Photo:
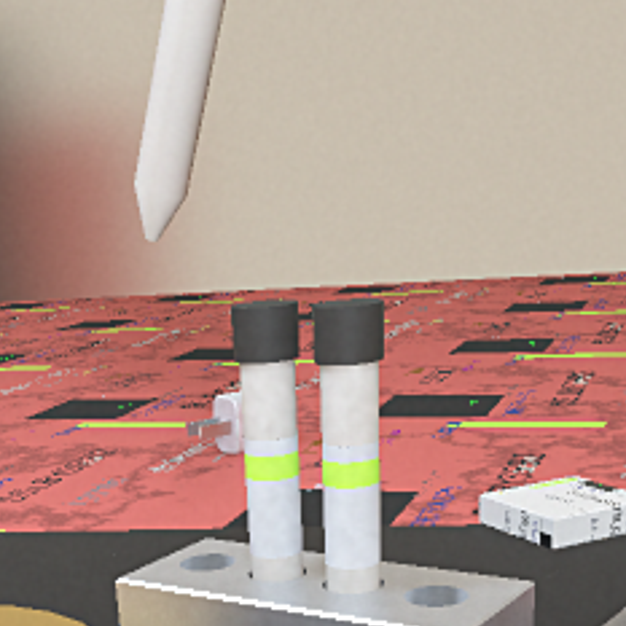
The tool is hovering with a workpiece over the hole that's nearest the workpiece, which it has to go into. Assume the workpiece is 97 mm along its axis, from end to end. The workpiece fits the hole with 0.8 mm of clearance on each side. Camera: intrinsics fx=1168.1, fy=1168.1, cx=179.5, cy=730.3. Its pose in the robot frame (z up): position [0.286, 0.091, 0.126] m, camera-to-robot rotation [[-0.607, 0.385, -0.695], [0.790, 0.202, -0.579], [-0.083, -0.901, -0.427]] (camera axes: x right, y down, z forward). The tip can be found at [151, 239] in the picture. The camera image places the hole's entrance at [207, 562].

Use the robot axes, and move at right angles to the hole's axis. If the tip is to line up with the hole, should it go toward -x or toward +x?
+x

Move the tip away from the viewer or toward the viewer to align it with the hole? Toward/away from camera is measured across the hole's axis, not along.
toward

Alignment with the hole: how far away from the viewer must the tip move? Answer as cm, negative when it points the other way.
-1.17

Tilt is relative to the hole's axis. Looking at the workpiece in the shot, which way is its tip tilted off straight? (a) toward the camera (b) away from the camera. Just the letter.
b

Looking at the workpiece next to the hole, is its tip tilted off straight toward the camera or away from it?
Its tip is tilted off away from the camera.

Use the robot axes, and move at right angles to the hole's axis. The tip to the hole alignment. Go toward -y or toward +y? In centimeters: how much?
+y, 1.23 cm

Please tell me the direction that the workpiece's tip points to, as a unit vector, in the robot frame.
[0.00, -0.36, -0.93]

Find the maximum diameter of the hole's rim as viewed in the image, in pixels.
56 px

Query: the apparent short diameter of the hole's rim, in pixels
17 px

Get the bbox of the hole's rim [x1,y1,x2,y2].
[179, 553, 235, 571]

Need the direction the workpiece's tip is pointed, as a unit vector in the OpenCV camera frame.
[-0.20, 0.77, 0.61]

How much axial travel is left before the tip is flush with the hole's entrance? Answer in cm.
6.64 cm

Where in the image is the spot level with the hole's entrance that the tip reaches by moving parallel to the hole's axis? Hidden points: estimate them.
[178, 549]
